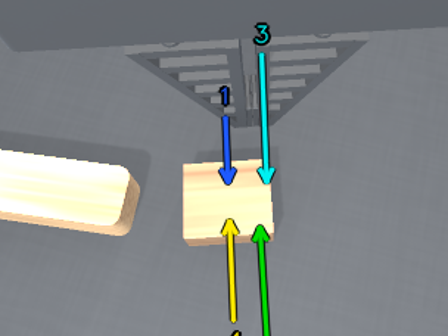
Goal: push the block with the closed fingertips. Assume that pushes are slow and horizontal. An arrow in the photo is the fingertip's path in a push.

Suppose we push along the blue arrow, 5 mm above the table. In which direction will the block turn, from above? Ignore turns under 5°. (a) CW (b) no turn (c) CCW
b
